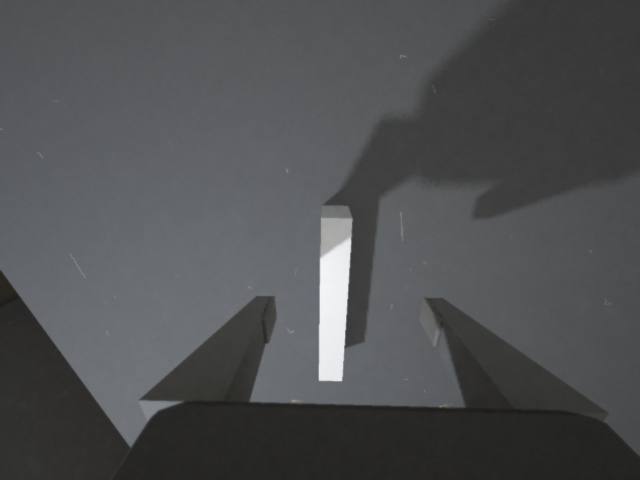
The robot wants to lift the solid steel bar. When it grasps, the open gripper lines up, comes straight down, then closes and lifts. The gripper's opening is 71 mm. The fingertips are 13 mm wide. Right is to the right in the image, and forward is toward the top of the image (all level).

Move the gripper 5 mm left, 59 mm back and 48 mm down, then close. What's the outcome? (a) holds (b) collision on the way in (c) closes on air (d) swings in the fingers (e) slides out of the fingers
a
